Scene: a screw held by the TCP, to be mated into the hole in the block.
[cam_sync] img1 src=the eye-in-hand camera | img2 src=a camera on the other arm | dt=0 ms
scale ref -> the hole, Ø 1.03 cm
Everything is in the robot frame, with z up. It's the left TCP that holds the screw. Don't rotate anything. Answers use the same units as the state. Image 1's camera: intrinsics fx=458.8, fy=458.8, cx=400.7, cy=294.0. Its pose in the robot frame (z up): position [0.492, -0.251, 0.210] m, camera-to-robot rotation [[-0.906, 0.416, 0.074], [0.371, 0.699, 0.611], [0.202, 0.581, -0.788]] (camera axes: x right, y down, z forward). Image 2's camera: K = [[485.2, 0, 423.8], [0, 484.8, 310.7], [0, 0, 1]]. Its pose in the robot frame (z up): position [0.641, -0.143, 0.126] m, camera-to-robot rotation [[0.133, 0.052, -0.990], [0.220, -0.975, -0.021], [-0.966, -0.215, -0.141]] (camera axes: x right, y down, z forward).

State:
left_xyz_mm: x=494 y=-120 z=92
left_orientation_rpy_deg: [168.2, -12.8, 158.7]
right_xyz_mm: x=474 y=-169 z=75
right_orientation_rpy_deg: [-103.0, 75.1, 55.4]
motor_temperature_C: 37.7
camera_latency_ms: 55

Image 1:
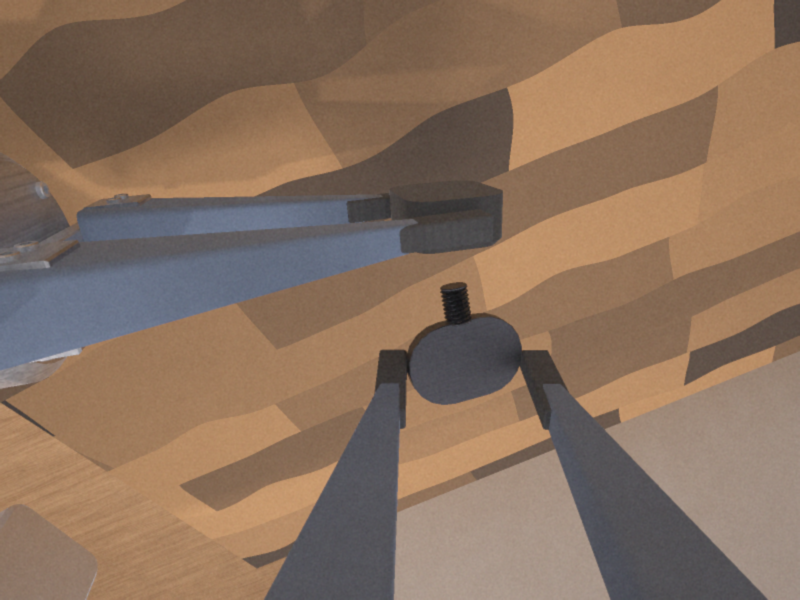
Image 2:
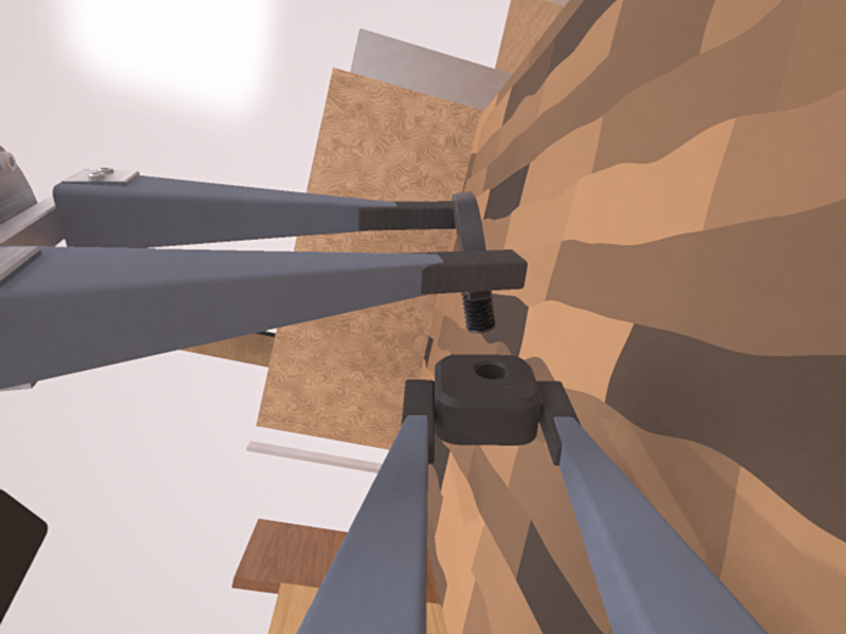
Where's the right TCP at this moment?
x=474 y=-169 z=75
